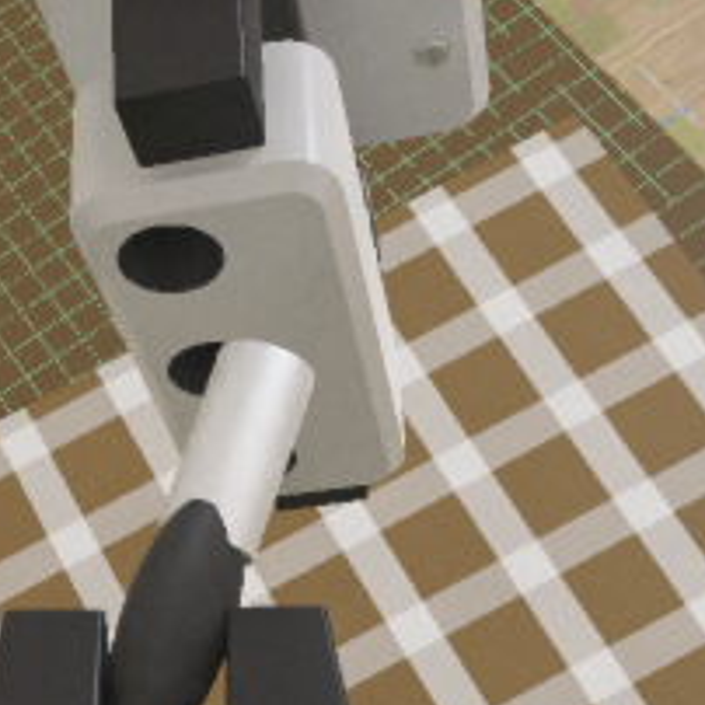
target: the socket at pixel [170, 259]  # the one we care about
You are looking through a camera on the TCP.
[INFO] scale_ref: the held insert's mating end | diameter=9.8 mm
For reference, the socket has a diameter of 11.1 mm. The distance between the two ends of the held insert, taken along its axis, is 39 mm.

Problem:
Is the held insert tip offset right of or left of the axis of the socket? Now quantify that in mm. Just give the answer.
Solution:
9.5 mm right

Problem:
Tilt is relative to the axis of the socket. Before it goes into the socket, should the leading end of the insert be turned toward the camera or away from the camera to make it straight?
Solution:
away

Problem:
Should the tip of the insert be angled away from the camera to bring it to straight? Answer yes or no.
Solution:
yes

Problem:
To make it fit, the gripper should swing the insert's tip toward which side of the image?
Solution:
Left

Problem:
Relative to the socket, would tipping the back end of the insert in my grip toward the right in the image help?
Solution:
Yes

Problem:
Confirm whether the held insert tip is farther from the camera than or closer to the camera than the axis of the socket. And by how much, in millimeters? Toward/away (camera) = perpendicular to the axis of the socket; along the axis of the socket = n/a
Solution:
0.8 mm closer

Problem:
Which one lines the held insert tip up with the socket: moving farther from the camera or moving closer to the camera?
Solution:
Farther

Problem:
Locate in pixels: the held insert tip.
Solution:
[268, 362]

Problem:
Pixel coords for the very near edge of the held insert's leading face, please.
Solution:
[265, 343]

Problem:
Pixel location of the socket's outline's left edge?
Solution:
[116, 261]

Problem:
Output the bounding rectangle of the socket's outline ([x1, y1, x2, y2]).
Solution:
[116, 224, 224, 293]

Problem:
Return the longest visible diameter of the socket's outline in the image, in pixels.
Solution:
108

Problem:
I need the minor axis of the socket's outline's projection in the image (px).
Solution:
69

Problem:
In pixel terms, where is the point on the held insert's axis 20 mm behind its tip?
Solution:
[203, 550]

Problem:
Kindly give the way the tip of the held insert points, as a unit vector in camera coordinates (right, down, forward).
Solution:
[0.32, -0.92, 0.20]

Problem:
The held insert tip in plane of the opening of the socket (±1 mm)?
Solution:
No

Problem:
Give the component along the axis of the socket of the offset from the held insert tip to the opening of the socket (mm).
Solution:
13.5

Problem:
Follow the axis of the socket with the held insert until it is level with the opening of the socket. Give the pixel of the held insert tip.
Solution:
[264, 252]

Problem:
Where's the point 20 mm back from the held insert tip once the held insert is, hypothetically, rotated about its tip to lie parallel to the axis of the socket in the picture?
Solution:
[275, 542]

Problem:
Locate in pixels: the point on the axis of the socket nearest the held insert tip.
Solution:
[171, 369]
